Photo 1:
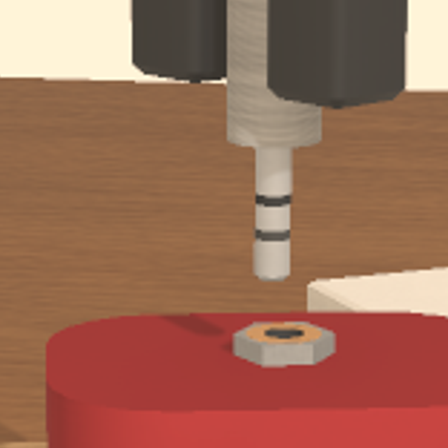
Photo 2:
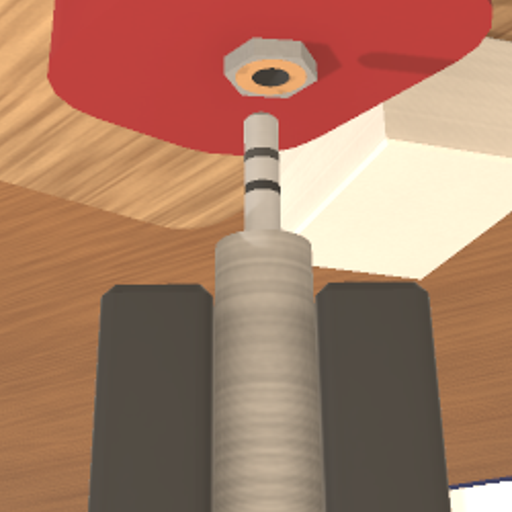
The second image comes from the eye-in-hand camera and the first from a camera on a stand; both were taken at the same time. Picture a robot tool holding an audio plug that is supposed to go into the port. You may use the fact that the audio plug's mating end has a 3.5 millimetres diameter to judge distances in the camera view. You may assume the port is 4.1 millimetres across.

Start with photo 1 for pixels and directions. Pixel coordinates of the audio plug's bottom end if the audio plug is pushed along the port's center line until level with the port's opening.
[271, 340]
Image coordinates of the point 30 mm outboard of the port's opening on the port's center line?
[286, 36]
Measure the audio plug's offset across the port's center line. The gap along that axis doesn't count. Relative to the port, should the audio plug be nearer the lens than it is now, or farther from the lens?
Farther
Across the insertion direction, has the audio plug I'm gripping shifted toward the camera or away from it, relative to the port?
It has shifted toward the camera.
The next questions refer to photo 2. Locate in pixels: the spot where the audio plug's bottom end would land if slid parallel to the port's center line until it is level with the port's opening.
[259, 63]
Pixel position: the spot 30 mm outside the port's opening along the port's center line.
[278, 357]
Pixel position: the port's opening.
[270, 77]
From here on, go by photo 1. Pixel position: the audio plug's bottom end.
[272, 278]
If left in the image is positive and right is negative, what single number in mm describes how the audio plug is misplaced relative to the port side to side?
+1.2 mm
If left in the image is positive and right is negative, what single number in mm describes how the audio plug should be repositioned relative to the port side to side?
-1.2 mm
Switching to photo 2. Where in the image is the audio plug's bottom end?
[260, 117]
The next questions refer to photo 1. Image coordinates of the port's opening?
[283, 333]
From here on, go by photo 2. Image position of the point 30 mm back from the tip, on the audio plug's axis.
[266, 421]
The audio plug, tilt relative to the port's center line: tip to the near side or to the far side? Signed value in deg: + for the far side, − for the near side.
0
